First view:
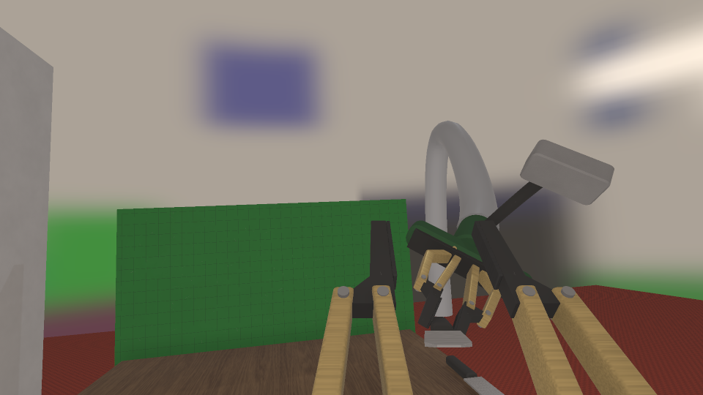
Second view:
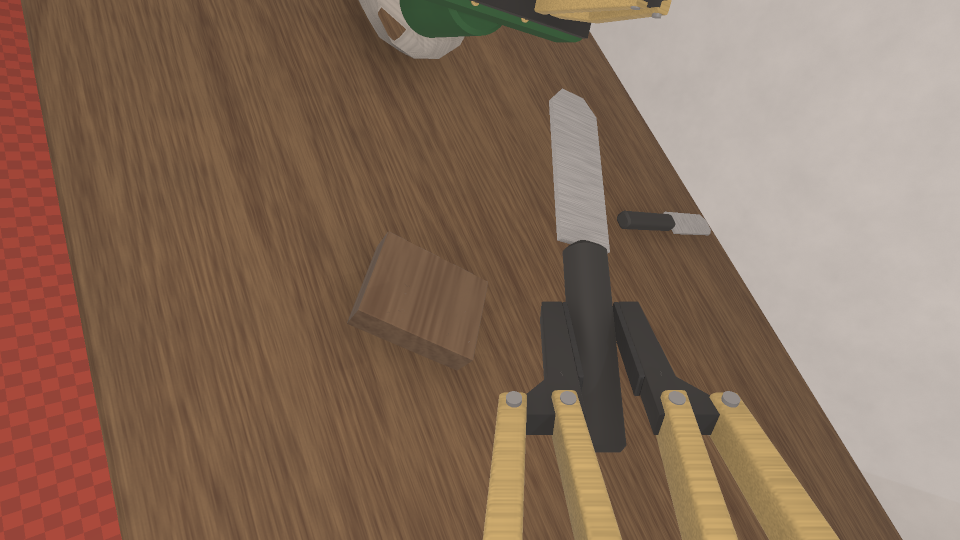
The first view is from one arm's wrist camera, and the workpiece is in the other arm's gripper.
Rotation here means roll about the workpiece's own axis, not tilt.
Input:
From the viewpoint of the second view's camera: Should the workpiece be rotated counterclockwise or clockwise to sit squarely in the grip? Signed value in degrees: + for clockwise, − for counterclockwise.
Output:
-31

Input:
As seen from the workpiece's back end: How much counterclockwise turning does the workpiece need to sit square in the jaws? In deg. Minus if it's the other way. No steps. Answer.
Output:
31

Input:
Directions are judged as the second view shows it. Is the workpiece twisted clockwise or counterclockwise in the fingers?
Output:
Clockwise

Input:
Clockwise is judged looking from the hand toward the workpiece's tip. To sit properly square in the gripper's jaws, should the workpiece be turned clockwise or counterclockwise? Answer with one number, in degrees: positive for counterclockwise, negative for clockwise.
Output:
31
